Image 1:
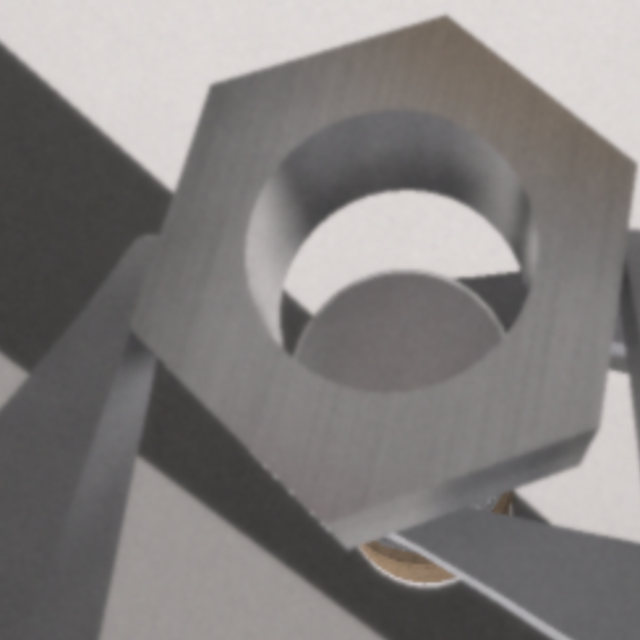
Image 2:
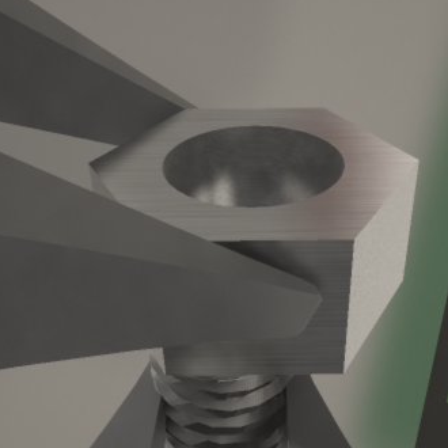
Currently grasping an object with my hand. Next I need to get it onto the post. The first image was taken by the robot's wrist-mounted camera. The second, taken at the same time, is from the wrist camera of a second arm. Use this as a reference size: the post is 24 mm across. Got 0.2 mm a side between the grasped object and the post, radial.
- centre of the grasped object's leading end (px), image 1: x=403, y=308
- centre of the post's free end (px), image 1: x=402, y=378
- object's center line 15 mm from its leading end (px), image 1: x=395, y=262
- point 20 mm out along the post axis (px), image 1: x=391, y=328
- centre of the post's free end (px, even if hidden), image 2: x=221, y=319
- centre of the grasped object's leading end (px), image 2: x=255, y=283
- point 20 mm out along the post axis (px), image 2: x=215, y=208
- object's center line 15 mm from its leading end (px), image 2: x=254, y=196
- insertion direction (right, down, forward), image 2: [0.01, 0.85, 0.53]
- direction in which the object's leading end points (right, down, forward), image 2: [0.01, 0.85, 0.53]
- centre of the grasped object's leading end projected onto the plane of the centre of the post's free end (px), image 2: x=256, y=315
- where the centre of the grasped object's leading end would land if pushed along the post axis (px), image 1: x=406, y=324
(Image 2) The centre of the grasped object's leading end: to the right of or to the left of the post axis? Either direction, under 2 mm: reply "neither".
right
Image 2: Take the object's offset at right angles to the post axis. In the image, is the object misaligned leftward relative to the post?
No
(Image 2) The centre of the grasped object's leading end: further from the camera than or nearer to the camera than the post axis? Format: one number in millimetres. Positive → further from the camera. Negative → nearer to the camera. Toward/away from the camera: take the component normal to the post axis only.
1
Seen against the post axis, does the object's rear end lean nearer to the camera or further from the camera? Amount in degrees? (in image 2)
0.0 degrees
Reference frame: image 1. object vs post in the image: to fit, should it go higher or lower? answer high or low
low
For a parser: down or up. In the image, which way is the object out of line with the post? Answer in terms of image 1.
up
